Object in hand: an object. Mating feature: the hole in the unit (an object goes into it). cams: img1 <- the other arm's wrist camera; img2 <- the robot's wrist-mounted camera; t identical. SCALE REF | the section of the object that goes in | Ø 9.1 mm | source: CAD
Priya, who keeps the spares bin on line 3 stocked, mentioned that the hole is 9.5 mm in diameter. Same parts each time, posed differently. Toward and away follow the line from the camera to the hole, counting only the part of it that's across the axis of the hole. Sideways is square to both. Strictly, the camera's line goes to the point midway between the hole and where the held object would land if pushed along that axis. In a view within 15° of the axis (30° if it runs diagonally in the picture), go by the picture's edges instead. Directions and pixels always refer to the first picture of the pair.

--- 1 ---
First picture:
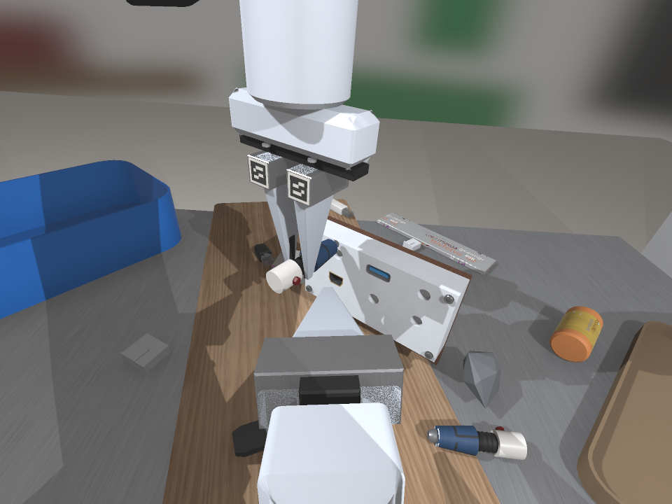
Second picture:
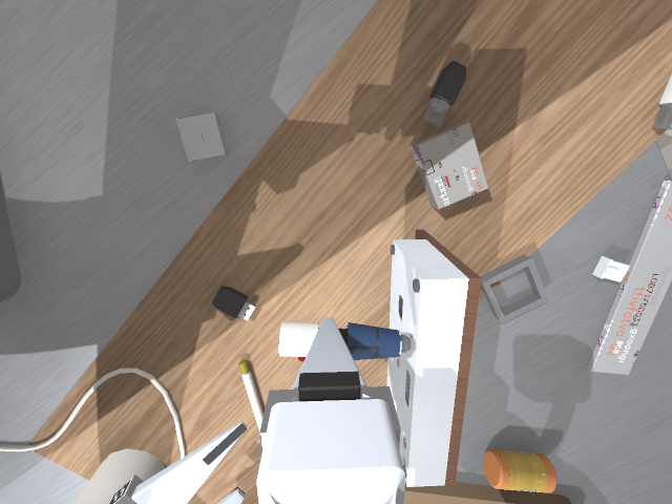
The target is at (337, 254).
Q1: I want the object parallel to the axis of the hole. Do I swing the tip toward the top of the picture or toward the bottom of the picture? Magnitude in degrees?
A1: 3° up
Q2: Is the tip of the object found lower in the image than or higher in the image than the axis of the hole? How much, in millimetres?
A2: 8.0 mm higher
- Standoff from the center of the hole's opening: 4.2 mm

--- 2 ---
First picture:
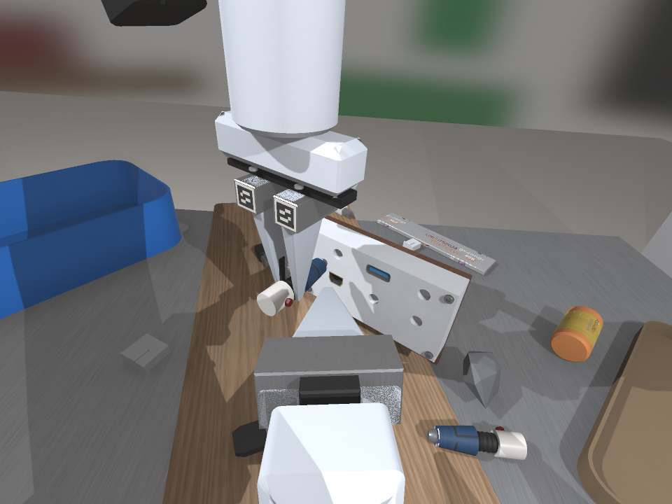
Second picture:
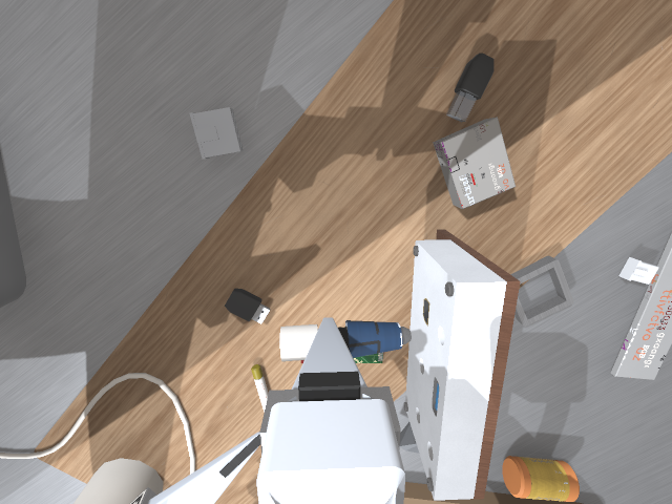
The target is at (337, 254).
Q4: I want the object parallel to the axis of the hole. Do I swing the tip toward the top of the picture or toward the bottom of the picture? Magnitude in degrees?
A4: 0°
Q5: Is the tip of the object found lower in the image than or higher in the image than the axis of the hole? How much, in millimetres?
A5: 1.5 mm higher
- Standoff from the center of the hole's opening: 16.8 mm

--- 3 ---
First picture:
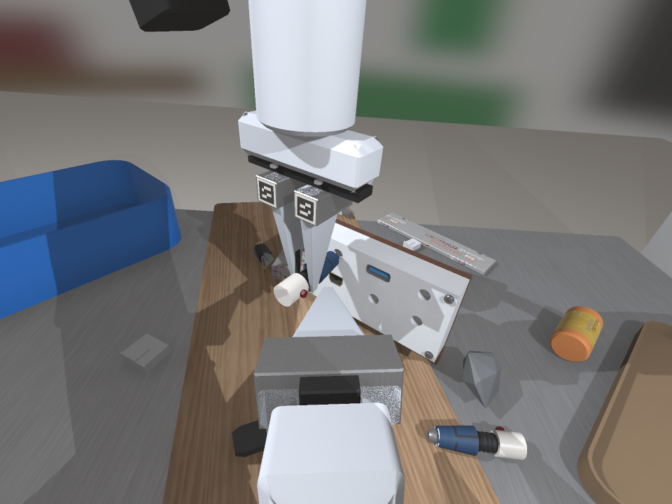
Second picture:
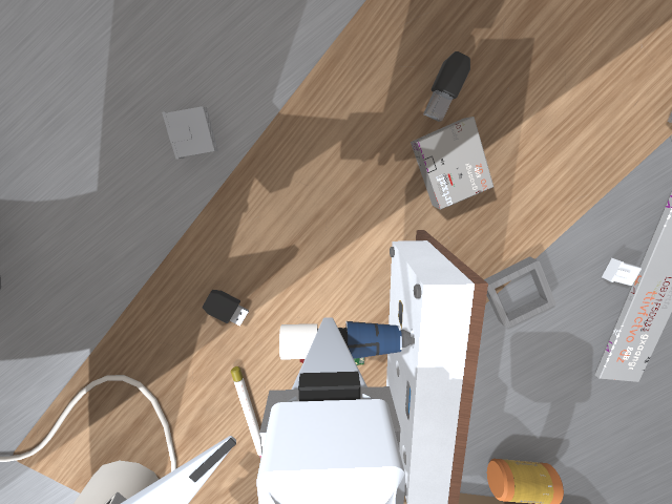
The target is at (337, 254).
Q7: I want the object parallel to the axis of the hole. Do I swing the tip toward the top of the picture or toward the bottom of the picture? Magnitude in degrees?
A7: 0°
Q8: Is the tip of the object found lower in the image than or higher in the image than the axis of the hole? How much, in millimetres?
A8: 0.0 mm
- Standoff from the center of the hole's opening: 1.1 mm

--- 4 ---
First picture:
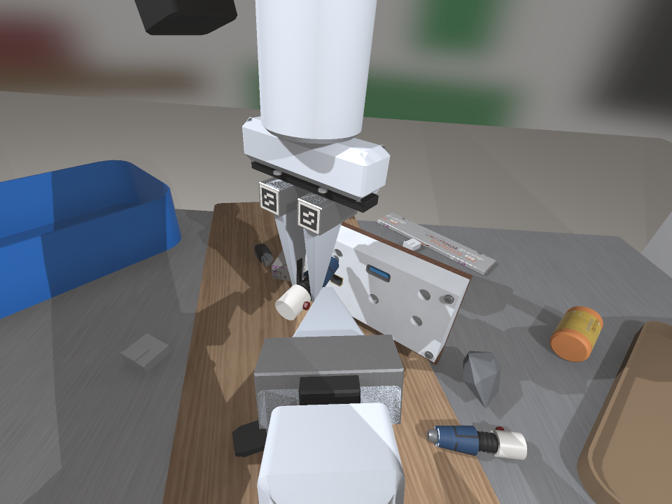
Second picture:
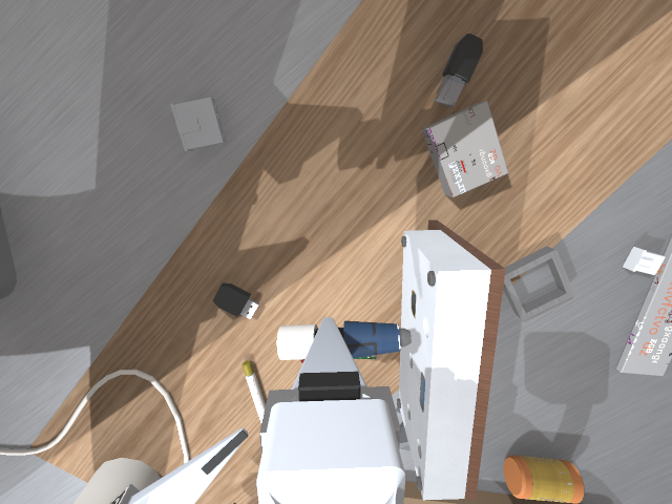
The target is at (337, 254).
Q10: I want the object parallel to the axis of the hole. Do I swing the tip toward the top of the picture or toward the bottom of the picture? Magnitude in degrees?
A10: 6° down
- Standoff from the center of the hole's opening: 8.1 mm

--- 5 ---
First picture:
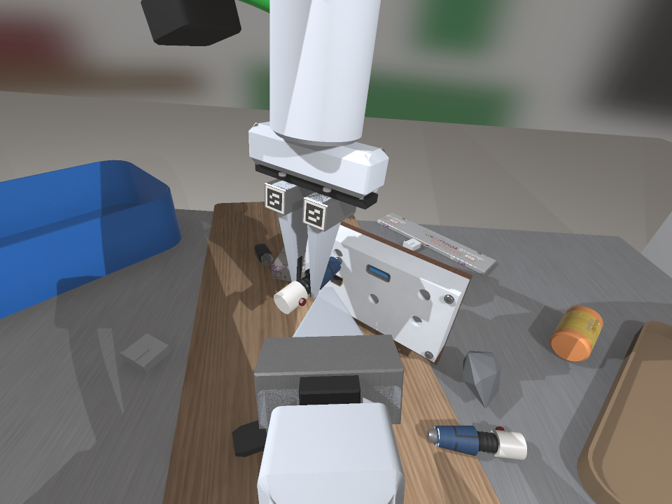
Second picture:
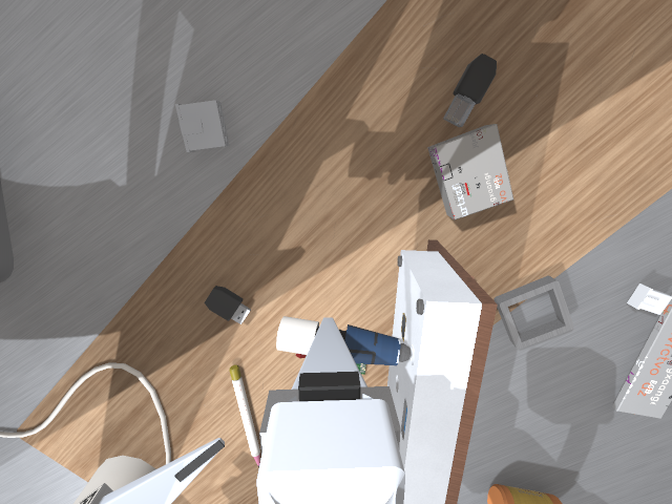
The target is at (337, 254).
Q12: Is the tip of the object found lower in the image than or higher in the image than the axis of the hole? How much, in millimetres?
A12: 4.6 mm lower
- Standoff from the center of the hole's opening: 0.5 mm

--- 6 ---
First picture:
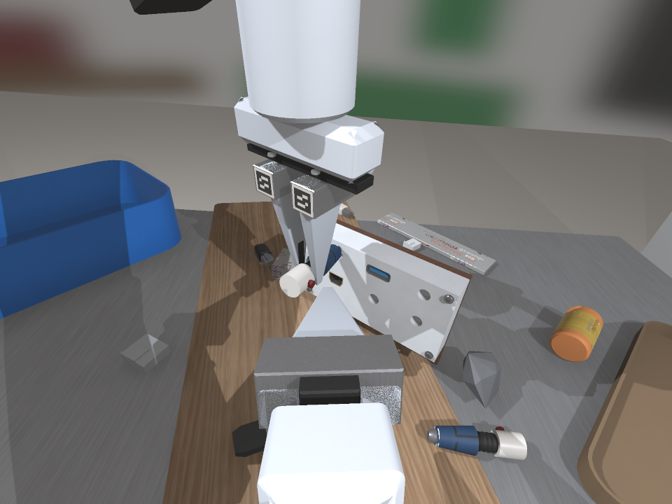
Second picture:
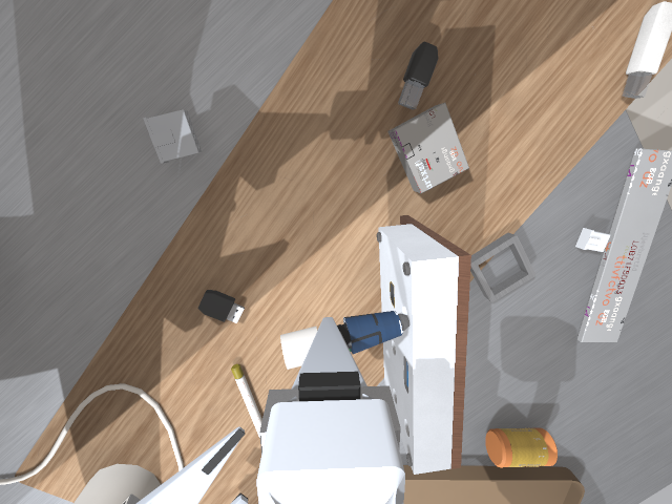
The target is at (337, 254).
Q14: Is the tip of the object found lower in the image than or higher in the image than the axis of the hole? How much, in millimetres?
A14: 3.4 mm higher
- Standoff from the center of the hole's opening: 0.5 mm
